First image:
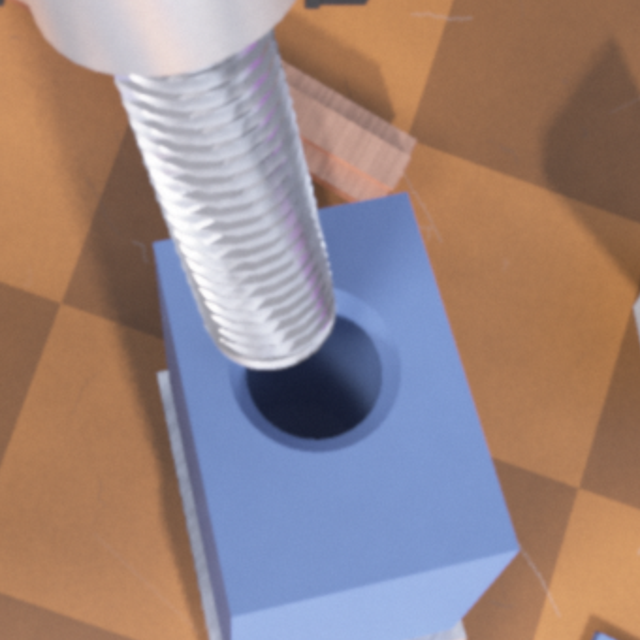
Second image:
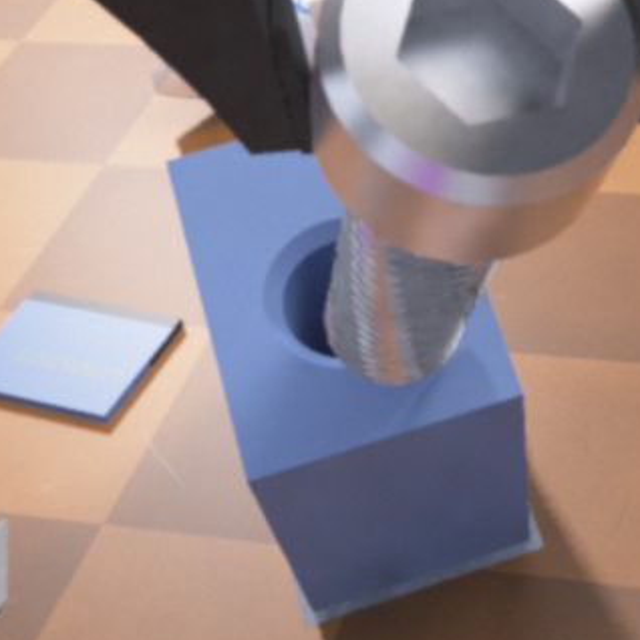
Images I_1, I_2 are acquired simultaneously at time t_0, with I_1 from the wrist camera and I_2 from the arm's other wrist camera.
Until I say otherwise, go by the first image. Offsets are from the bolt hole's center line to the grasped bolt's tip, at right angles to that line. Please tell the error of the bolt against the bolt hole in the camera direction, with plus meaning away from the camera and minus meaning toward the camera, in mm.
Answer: +5.1 mm
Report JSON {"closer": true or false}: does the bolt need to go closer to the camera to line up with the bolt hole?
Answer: {"closer": true}
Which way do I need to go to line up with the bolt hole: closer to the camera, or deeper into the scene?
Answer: Closer to the camera.
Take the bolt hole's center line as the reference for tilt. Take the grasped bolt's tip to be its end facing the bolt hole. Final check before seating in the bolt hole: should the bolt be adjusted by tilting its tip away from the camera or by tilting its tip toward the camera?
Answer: It should be adjusted by tilting its tip 9° away from the camera.
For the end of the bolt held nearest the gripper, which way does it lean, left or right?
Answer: left
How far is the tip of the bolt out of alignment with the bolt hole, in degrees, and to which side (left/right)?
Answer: 12 degrees, right
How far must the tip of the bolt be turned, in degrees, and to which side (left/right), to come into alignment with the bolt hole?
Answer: 12 degrees, left
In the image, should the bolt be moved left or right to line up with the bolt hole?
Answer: Right
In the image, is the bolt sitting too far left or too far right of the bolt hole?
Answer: Left
